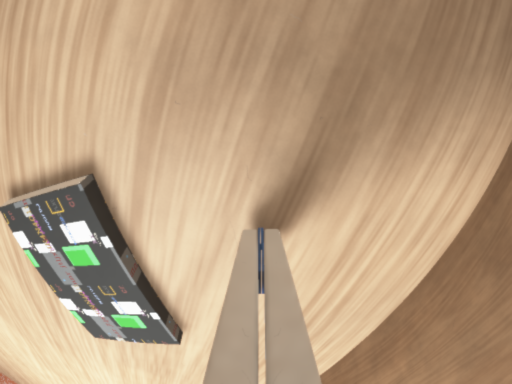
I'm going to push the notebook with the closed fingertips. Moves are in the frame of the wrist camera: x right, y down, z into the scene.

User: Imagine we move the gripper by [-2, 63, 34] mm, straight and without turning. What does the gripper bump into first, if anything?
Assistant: Nothing
